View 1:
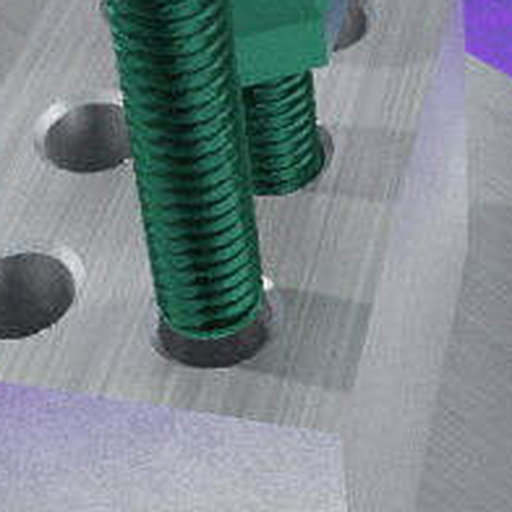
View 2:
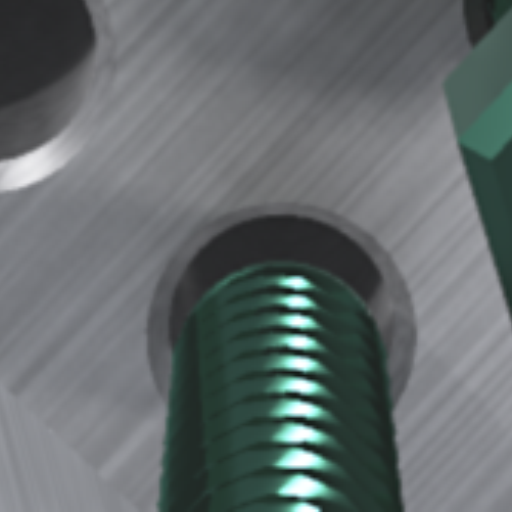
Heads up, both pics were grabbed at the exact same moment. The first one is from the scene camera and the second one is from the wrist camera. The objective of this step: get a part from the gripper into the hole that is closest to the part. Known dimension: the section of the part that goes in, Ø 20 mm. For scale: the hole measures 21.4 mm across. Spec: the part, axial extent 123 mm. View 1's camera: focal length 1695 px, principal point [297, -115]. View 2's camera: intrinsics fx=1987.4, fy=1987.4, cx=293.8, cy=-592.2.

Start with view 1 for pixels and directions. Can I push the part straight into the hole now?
Yes. It's lined up and straight, so push it straight in.
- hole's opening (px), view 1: [214, 315]
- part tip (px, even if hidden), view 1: [211, 299]
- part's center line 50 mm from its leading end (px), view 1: [181, 92]
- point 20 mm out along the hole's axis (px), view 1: [203, 238]
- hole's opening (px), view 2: [281, 336]
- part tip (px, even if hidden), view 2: [279, 362]
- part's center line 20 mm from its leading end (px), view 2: [281, 485]
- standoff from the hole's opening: 5 mm
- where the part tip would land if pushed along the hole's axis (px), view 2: [279, 337]
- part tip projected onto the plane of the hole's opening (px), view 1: [213, 316]
